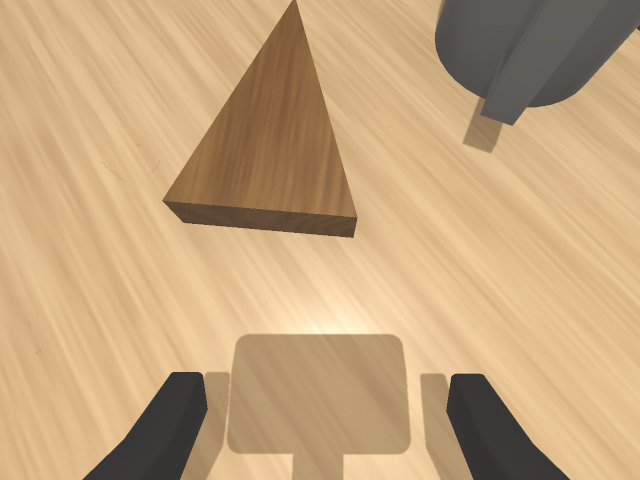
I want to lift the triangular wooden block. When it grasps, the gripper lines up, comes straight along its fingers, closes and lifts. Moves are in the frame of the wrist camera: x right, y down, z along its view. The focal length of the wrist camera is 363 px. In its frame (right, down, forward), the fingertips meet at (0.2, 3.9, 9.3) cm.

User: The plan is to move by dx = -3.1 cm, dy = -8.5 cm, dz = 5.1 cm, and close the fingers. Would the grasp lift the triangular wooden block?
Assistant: No

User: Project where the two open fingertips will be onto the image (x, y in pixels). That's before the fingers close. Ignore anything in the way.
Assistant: (166, 124) and (323, 123)

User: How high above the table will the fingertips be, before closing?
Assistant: 1.1 cm

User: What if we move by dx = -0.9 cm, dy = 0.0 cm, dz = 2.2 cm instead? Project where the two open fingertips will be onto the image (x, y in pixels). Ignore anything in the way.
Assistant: (199, 363) and (394, 364)

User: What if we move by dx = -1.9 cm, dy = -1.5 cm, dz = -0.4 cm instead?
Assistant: (124, 338) and (377, 340)
